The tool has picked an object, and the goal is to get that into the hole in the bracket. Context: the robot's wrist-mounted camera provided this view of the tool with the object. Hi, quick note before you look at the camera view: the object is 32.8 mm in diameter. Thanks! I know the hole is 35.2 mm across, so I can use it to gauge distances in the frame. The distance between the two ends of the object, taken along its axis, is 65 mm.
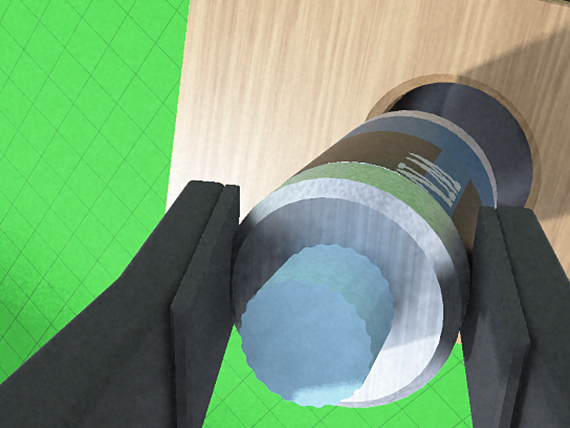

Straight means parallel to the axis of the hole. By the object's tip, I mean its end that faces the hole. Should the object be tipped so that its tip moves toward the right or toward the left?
Its tip should move toward the right.
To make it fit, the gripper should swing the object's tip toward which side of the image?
Right
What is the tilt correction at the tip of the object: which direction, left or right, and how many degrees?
Right, 8°
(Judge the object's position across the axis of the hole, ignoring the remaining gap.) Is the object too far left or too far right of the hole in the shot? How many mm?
Left, 2.4 mm
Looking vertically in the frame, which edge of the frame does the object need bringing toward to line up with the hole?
The top edge
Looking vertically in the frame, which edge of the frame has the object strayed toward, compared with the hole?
The bottom edge
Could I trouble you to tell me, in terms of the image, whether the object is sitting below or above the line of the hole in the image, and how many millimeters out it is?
Below, 1.7 mm
